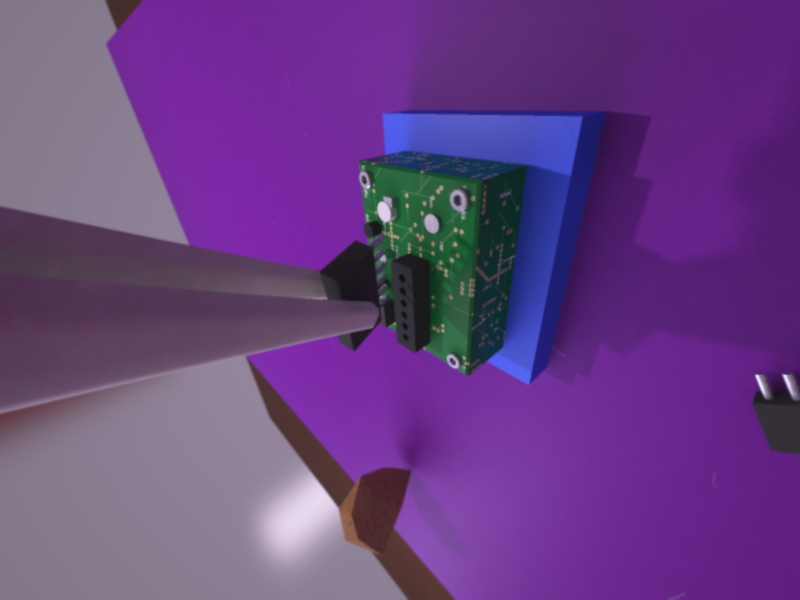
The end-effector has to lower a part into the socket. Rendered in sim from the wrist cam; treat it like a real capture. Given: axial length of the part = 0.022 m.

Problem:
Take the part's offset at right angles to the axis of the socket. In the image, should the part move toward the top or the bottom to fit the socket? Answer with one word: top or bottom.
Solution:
bottom

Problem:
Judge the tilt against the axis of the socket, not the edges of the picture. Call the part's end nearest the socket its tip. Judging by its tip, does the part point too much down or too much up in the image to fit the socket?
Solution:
up

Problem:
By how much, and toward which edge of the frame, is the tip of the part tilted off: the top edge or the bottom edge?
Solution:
17° toward the top edge

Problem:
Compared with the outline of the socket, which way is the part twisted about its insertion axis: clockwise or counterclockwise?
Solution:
It's twisted clockwise.

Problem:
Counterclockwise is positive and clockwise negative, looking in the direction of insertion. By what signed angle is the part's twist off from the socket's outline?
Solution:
-12°

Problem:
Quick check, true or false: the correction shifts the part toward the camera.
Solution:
False
